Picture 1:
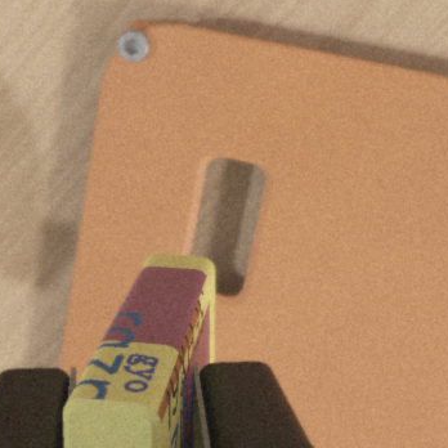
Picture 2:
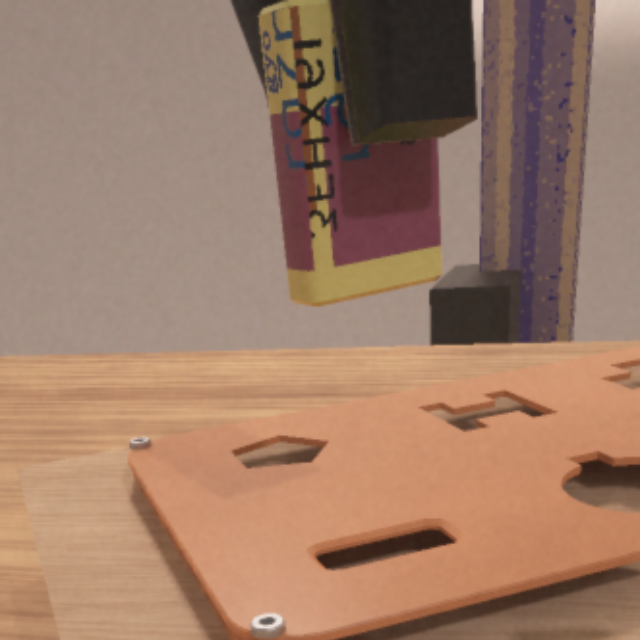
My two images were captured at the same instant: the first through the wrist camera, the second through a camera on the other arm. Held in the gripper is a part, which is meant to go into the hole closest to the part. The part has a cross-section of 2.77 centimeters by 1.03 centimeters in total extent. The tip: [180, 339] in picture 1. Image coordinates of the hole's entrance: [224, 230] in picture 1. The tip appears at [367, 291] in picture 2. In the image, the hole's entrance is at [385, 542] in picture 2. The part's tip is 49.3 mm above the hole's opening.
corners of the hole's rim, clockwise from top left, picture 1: [207, 154], [268, 168], [240, 303], [182, 288]
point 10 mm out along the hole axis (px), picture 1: [217, 248]
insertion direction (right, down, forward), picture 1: [0.22, -0.26, 0.94]
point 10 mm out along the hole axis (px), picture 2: [383, 497]
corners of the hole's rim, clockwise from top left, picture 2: [309, 547], [436, 518], [462, 538], [329, 569]
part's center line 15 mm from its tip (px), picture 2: [360, 196]
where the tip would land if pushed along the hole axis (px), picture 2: [379, 544]
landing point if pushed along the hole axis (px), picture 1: [225, 225]
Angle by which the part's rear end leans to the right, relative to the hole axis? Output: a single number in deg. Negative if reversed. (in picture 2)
-1
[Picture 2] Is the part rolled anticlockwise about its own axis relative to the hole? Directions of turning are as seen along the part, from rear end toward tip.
yes
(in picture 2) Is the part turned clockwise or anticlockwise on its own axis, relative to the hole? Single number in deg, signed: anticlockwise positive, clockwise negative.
+10
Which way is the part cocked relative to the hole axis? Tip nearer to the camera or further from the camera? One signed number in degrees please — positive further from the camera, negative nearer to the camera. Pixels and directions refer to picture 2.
0
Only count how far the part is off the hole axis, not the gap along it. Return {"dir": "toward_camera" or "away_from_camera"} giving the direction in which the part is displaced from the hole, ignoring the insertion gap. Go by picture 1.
{"dir": "toward_camera"}
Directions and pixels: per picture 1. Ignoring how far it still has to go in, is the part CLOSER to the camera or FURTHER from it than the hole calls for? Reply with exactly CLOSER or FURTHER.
CLOSER
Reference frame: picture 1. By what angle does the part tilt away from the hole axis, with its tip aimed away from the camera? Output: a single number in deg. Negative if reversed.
+1
